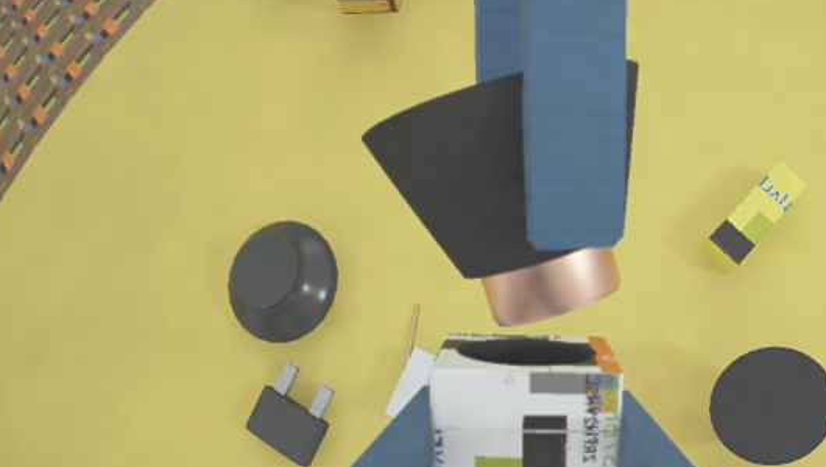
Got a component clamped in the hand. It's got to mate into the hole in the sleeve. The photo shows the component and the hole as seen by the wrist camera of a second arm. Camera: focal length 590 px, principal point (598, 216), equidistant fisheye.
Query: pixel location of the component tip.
(559, 305)

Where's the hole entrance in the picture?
(526, 351)

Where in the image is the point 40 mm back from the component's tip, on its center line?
(505, 114)

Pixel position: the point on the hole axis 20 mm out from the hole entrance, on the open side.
(528, 258)

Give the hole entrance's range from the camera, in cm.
12.7 cm

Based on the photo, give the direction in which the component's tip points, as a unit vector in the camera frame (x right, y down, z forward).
[0.27, 0.96, 0.07]

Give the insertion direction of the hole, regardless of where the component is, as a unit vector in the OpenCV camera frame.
[-0.04, 1.00, 0.04]

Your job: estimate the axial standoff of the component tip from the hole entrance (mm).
11 mm

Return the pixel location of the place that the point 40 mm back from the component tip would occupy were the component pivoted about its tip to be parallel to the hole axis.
(567, 107)

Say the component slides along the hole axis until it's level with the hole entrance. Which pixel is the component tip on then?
(558, 357)

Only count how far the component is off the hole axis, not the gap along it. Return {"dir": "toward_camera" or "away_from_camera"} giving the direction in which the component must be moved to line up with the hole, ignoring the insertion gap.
{"dir": "away_from_camera"}

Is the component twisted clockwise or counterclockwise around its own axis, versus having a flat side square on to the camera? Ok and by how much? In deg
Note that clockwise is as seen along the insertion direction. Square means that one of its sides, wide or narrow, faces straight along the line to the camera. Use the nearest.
counterclockwise, 13°

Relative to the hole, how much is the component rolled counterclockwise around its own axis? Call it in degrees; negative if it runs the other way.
14

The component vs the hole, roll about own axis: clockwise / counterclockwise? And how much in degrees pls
counterclockwise, 14°

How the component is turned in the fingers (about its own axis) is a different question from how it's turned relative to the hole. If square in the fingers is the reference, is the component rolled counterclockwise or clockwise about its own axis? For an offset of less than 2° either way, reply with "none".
none
